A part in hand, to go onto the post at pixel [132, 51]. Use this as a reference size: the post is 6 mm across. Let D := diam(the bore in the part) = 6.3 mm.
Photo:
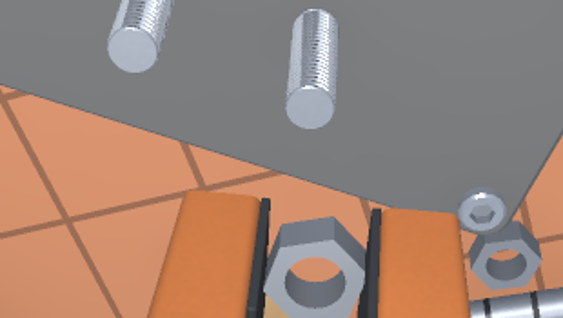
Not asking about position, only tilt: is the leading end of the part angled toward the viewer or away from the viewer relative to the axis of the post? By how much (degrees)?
7° away

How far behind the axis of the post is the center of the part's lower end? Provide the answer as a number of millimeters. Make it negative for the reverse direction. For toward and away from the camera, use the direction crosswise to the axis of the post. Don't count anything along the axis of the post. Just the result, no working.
+9.5
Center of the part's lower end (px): (315, 257)
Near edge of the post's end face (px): (134, 28)
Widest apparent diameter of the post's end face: 53 px
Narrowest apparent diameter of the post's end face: 44 px
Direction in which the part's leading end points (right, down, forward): [0.04, -0.56, 0.83]
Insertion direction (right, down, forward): [0.06, -0.66, 0.75]
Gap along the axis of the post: 18.8 mm
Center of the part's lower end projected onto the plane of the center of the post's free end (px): (321, 158)
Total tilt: 7°
